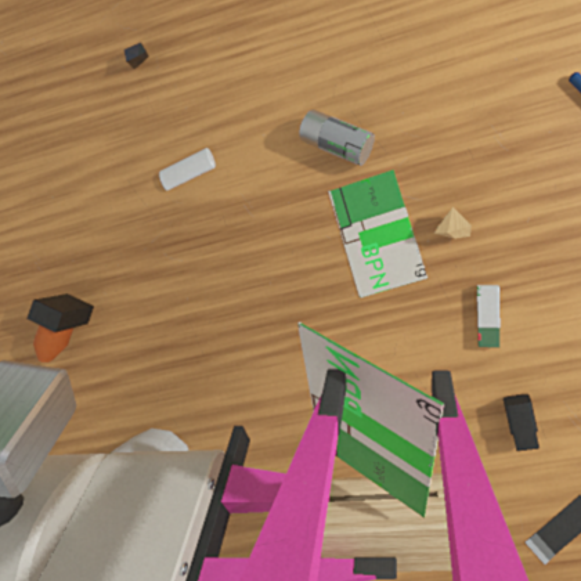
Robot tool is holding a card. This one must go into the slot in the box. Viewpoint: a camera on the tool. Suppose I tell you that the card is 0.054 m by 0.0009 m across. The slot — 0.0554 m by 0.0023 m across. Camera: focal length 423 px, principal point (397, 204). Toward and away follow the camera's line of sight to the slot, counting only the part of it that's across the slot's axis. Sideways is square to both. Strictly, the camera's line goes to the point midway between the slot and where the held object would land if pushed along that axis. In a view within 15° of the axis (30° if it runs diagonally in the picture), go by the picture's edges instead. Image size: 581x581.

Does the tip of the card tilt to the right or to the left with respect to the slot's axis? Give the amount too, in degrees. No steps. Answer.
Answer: Left, 7.2°

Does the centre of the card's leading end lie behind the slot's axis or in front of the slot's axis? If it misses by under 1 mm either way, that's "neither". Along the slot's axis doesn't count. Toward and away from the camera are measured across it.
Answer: Behind

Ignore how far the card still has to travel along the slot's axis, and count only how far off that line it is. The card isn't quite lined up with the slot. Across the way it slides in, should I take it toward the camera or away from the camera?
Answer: toward

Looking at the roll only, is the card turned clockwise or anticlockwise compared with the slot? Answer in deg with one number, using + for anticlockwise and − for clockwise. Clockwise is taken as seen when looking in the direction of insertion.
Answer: -31.0

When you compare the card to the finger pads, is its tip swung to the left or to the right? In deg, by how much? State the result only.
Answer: 0.0°

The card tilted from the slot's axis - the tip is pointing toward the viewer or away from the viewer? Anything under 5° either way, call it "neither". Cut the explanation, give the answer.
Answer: neither

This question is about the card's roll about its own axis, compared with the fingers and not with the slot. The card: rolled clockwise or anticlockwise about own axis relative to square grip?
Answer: Clockwise
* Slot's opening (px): (376, 497)
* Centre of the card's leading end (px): (369, 478)
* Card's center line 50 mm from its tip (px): (367, 419)
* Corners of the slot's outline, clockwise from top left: (315, 496), (437, 491), (438, 497), (315, 502)
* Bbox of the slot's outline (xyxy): [315, 491, 438, 502]
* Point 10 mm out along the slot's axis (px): (372, 487)
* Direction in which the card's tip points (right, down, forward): [-0.02, 0.81, 0.59]
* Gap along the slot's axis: 14 mm
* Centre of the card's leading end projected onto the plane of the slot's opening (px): (374, 492)
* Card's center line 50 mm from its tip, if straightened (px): (347, 419)
